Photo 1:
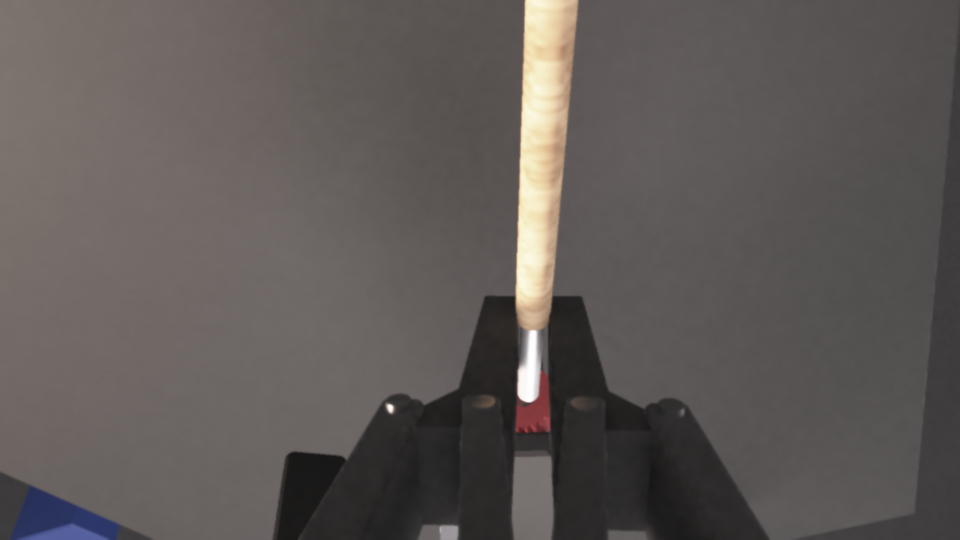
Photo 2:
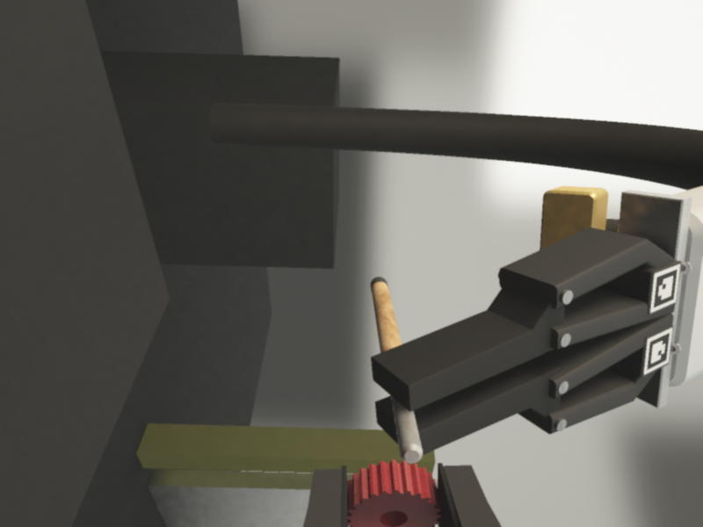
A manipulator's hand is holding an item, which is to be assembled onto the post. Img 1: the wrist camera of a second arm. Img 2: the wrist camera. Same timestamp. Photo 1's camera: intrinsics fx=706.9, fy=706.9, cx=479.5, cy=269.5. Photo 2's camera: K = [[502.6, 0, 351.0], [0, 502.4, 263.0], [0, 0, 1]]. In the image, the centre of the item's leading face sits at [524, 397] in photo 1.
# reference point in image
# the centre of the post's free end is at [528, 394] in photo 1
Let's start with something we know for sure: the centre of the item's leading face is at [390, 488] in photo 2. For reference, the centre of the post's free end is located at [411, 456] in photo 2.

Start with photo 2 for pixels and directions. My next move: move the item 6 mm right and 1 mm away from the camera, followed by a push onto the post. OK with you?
Not yet. Swing the item's tail end 16° toward the camera, pivoting on its leading end. Then make that move, and slide it straight on.
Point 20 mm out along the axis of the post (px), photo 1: [525, 430]
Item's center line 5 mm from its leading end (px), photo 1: [528, 406]
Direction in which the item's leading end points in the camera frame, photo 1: [-0.29, -0.65, -0.71]
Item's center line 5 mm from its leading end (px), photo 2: [392, 509]
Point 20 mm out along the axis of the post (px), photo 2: [423, 516]
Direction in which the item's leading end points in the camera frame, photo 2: [-0.02, -0.54, 0.84]
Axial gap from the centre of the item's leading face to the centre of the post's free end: 12 mm
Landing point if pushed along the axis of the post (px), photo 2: [387, 456]
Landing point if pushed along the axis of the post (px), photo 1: [525, 375]
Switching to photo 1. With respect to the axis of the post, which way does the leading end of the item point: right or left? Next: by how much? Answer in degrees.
16° left
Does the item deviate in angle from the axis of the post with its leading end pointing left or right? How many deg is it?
16° left
